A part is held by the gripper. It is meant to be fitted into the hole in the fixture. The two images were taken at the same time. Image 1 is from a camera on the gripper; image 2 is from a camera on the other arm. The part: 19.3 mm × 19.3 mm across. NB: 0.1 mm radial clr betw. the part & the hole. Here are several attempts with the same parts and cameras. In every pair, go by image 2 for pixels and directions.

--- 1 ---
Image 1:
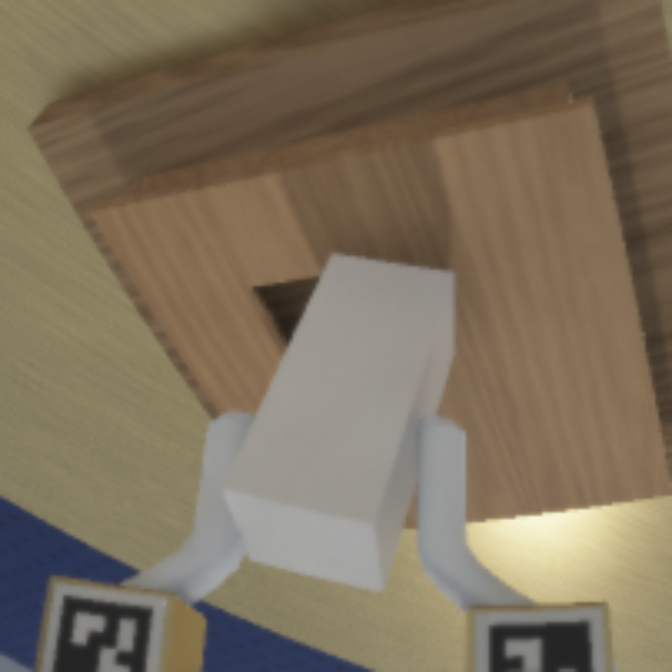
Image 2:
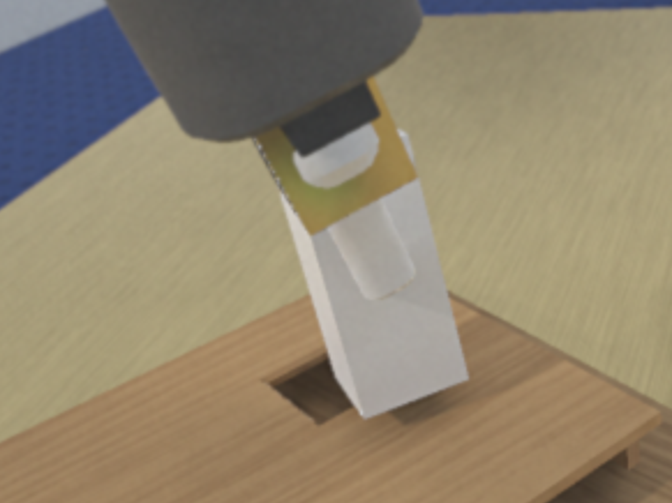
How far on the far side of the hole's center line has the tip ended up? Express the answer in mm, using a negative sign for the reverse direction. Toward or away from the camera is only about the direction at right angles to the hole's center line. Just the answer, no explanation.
-11.0
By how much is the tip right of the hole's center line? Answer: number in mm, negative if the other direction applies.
11.3

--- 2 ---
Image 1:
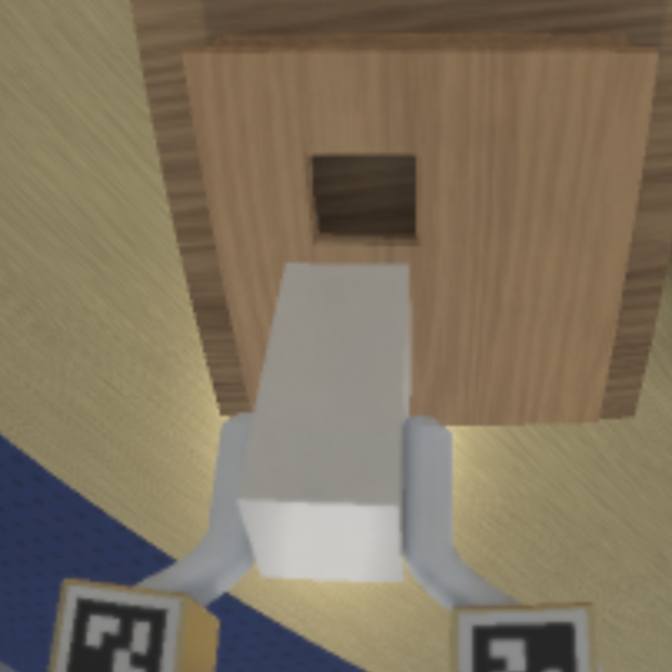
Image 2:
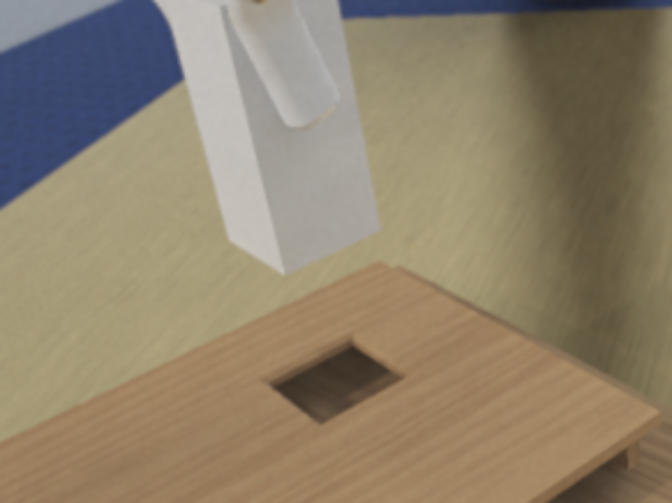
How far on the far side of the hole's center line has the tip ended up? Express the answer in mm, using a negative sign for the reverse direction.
0.0
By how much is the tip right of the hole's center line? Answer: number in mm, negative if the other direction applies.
0.0

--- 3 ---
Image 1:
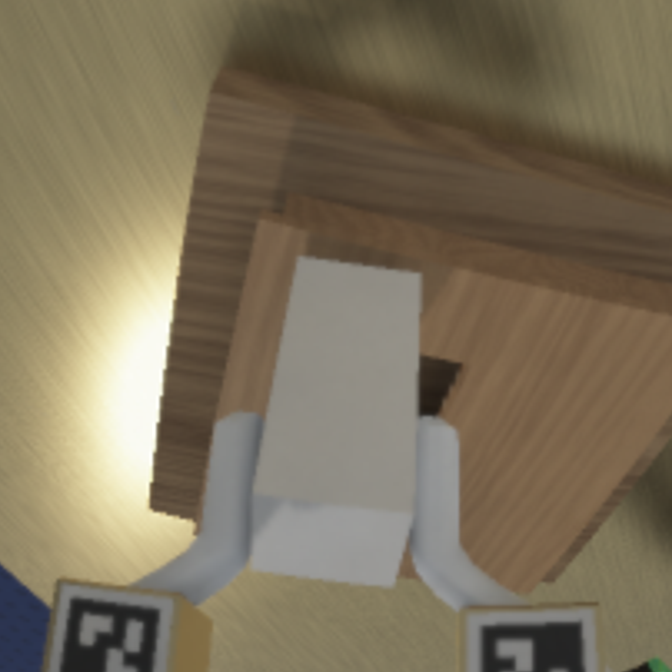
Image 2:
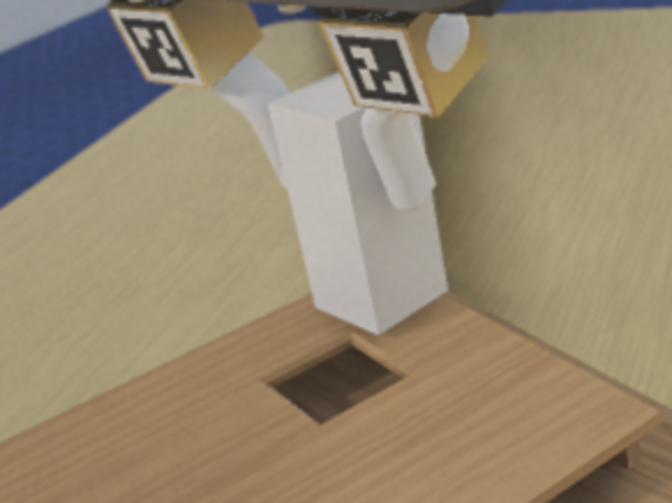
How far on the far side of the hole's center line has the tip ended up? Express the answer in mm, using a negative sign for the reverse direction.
20.6
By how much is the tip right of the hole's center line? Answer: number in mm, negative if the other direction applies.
11.7

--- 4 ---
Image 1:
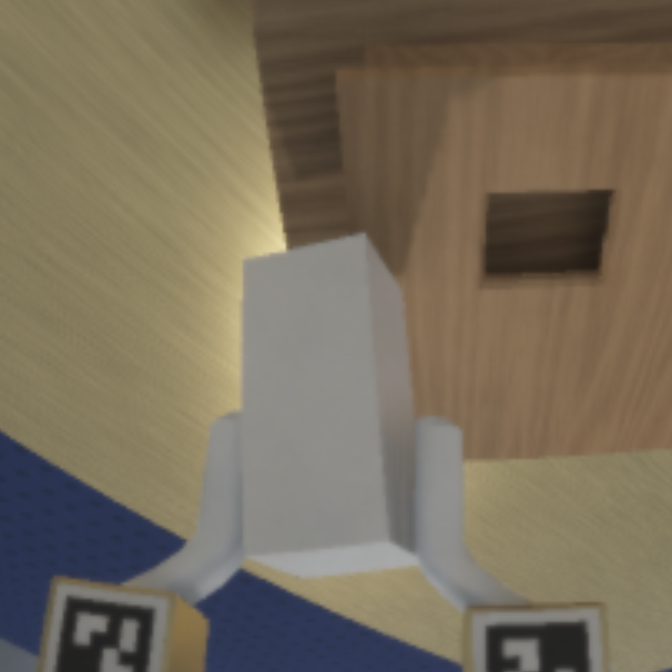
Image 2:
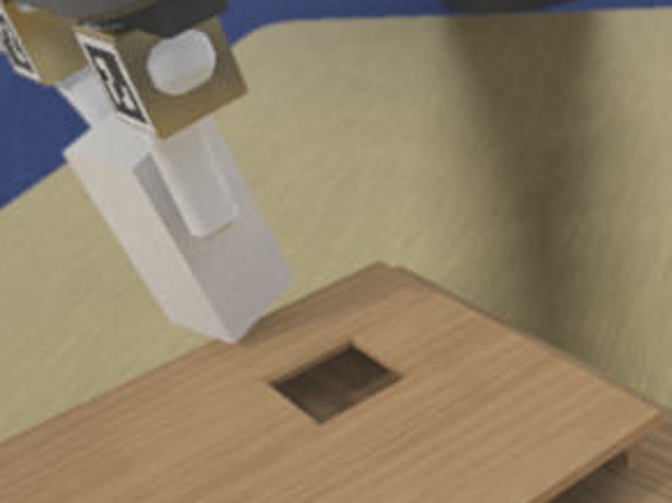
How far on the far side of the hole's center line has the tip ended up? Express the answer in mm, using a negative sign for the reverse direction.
31.1
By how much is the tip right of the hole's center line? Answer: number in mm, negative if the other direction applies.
-15.9
